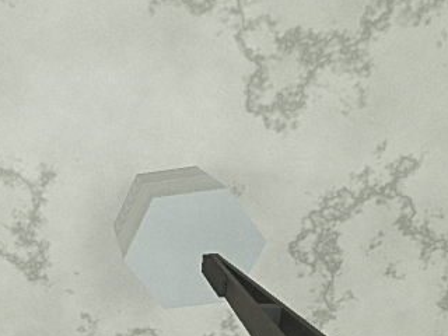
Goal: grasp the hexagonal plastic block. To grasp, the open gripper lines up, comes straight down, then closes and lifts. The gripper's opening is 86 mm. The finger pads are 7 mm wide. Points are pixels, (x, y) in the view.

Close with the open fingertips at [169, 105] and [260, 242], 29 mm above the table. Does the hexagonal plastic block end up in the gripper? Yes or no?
No
